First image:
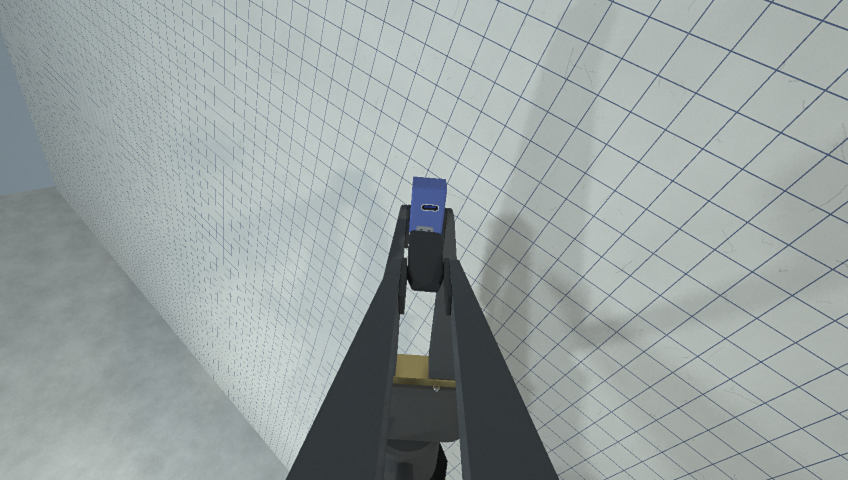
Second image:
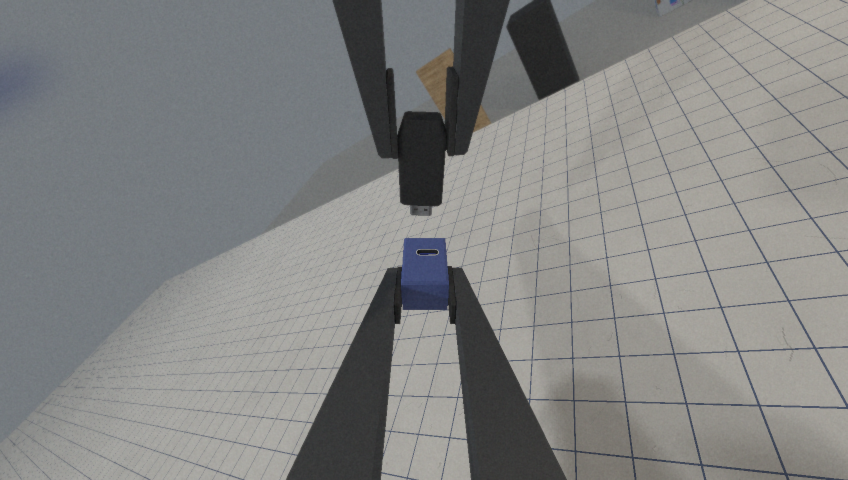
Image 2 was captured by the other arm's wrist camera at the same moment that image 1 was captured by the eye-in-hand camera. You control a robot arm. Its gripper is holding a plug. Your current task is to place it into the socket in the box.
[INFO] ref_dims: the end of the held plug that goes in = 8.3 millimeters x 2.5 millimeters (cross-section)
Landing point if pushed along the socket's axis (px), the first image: (425, 208)
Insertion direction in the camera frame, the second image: [0.01, 0.77, 0.64]
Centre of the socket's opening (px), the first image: (430, 207)
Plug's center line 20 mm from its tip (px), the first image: (425, 255)
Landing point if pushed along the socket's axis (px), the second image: (421, 253)
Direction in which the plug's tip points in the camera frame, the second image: [-0.01, 0.70, 0.72]
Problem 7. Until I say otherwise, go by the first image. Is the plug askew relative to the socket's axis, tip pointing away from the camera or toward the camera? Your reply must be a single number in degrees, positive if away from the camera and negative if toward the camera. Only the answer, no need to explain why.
-6
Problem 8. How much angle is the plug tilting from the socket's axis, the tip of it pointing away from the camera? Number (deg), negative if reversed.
-6
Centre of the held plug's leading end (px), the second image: (420, 214)
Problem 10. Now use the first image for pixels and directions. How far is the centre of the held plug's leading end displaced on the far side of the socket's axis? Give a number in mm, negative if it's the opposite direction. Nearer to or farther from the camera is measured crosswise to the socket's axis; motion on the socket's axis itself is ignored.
+0.7
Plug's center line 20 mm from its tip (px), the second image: (421, 169)
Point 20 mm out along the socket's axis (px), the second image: (427, 213)
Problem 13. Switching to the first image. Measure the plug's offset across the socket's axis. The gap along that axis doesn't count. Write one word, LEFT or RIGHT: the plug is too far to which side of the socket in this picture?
LEFT
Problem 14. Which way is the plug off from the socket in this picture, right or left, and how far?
Left, 2.6 mm
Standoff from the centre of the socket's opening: 20.4 mm
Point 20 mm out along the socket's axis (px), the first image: (430, 226)
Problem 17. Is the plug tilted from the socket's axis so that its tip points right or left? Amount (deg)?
1 deg left
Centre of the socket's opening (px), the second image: (427, 252)
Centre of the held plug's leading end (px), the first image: (424, 228)
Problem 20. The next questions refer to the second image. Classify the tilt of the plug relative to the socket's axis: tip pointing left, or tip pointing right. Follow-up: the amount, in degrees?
1 deg left
